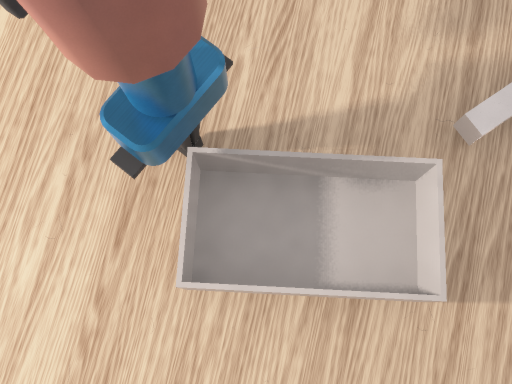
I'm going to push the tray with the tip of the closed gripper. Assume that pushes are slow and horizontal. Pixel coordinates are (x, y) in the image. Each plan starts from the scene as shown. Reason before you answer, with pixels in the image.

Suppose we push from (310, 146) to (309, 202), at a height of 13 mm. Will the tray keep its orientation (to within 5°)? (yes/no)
Center of mass: (307, 228)
Looking along the push, its line passes 1 mm left of the center of mass.
That leaves almost no lever to turn it.
Answer: yes

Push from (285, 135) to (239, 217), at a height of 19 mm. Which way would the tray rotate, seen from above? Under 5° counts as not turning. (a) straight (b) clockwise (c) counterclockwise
Center of mass: (307, 228)
Looking along the push, its line passes 53 mm right of the center of mass.
Pushing on the right turns it counterclockwise.
Answer: c

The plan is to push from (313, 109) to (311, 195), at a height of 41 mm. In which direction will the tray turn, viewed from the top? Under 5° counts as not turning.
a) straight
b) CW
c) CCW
Center of mass: (307, 228)
The line of the push goes through the center of mass.
That leaves almost no lever to turn it.
Answer: a

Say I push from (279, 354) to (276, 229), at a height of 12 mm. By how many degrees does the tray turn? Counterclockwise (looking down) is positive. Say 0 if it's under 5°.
Center of mass: (307, 228)
Looking along the push, its line passes 25 mm left of the center of mass.
Pushing on the left turns it clockwise.
Answer: -26

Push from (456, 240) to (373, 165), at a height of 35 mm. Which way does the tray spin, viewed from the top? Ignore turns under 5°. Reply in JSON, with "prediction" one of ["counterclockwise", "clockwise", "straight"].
Center of mass: (307, 228)
Looking along the push, its line passes 71 mm right of the center of mass.
Pushing on the right turns it counterclockwise.
Answer: {"prediction": "counterclockwise"}
